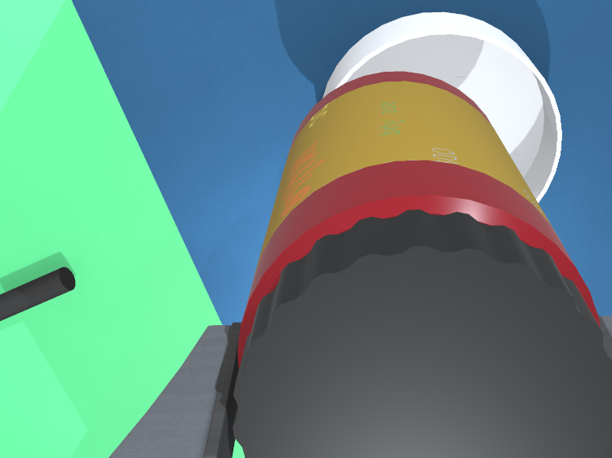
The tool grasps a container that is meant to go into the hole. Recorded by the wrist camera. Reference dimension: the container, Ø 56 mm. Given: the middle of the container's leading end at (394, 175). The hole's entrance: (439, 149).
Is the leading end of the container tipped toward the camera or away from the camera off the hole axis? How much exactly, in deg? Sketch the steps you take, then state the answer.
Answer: If it were straight, the container would be seen about 26° from end-on
It's seen about 20° from end-on
Its rear end leans 26 - 20 = 6° toward the camera, so its leading end points away from the camera
Answer: Away, 6°
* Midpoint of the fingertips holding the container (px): (415, 340)
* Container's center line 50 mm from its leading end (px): (405, 261)
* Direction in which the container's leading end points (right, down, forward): [0.00, -0.33, 0.95]
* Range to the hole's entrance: 21.4 cm
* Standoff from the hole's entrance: 14.4 mm
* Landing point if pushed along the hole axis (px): (391, 153)
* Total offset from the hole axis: 13.4 mm
